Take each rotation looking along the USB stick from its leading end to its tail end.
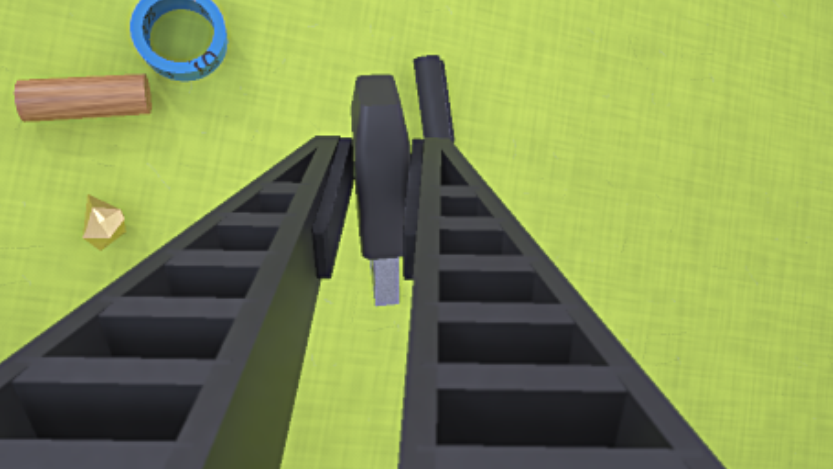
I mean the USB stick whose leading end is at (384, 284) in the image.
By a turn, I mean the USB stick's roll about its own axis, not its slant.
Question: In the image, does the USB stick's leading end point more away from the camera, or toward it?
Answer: Away
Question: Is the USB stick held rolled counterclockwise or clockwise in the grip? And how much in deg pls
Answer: Clockwise, 10°
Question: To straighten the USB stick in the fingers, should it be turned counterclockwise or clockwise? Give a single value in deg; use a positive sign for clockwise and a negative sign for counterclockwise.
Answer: -10
